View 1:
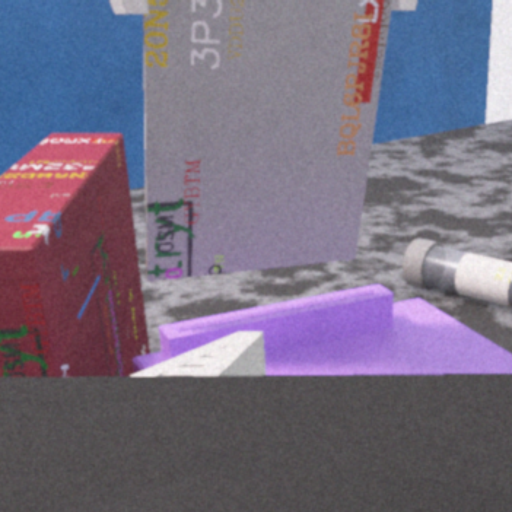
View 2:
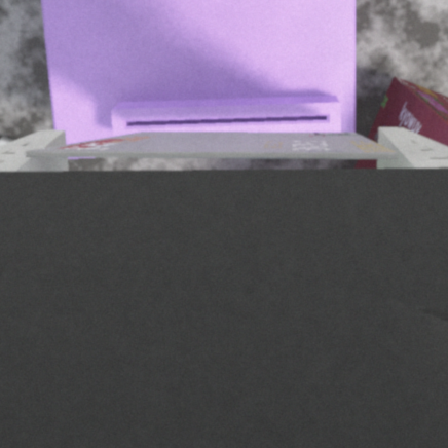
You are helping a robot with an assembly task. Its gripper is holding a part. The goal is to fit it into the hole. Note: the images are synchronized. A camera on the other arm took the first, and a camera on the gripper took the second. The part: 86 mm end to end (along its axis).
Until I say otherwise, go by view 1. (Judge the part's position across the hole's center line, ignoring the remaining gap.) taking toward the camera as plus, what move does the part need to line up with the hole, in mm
-1.5 mm

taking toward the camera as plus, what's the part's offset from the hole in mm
+1.5 mm

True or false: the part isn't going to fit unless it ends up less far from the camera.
False

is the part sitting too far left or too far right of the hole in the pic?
too far left

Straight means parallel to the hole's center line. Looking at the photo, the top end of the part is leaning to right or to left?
right

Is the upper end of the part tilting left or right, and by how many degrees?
Right, 7 degrees

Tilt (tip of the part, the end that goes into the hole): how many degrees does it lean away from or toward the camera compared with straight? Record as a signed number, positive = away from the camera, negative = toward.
9°

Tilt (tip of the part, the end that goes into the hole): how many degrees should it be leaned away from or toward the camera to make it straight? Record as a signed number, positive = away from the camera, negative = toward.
-9°

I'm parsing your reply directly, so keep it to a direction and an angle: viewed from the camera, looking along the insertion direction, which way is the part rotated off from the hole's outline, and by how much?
clockwise 2°

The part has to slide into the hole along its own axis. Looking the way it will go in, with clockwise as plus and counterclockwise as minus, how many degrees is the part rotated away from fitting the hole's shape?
+2°

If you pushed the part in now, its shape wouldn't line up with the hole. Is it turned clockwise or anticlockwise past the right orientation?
It's turned clockwise past it.
